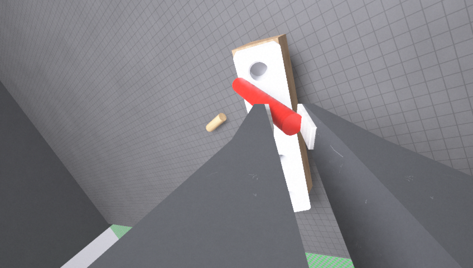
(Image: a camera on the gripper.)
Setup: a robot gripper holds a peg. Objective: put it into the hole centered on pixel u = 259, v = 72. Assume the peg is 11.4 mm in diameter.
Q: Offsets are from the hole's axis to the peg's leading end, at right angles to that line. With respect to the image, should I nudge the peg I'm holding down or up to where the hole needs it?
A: up
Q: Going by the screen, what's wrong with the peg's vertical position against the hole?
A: It's low
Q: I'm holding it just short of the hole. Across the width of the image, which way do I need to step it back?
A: To the right.
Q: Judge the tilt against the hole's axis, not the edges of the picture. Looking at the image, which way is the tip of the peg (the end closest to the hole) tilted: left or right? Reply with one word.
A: left
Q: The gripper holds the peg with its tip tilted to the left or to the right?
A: The tip is tilted to the left.
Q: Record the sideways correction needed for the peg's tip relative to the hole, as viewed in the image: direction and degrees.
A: Right, 21°
